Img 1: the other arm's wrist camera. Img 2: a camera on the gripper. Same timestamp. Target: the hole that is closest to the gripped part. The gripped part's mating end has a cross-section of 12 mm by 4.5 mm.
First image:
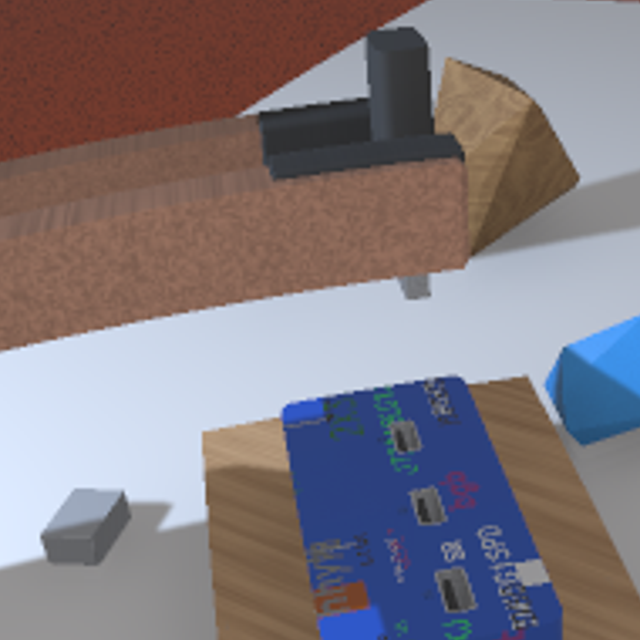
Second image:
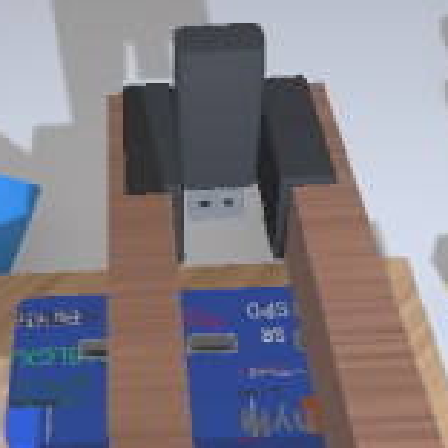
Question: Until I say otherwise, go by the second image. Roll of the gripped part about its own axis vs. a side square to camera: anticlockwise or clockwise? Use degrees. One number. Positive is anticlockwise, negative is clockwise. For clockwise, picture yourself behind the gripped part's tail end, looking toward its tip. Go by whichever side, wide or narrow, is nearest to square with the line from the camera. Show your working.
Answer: Across its tip, its midline runs from x=188, y=214 to x=241, y=211
Square to the camera, that would run from x=188, y=212 to x=242, y=213
So it's rolled about 7° anticlockwise
Final answer: 7
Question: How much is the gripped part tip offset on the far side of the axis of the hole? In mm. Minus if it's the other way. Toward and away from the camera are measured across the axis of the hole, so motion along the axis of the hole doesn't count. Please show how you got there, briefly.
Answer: The second image: tip at x=215, y=212, hole at x=211, y=343
The first image: tip at x=412, y=286, hole at x=428, y=506
Let g be the gap along the axis, d the offset away from the second image's camera, and s the offset to the right in the second image
s ≈ 0.1 mm
In the second image it looks 28.6 mm out along the axis: 0.56 g + 0.83 d = 28.6
In the first image it looks 41.1 mm out along the axis: 0.82 g + 0.01 d - 0.57 s = 41.1
Solving: g = 50.2 mm, d = 0.6 mm
Final answer: 0.6
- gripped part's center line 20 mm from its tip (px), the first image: x=405, y=186
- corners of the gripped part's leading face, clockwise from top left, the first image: x=395, y=275, x=419, y=272, x=431, y=297, x=406, y=301
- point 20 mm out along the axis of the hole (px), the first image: x=420, y=424
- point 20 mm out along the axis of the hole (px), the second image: x=212, y=297
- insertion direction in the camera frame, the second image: [0.06, 0.74, 0.67]
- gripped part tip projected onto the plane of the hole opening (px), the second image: x=212, y=341
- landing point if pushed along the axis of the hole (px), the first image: x=431, y=506
